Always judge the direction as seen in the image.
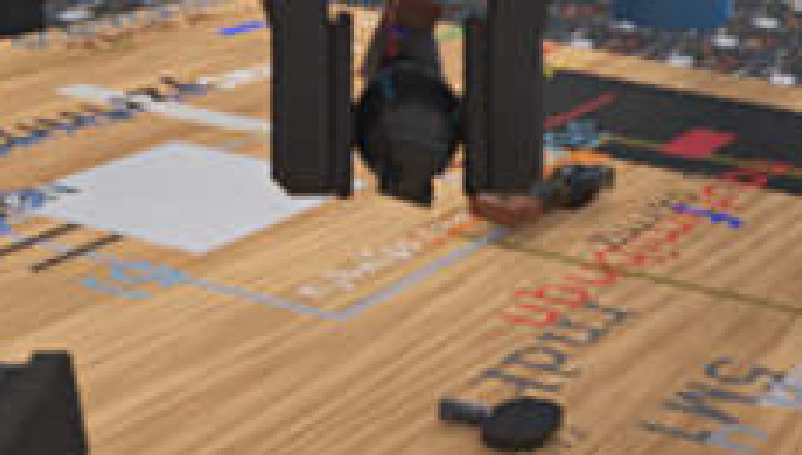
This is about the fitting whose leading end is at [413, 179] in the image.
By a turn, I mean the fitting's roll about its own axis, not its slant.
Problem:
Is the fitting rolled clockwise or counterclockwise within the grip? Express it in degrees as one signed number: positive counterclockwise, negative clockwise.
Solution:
-19
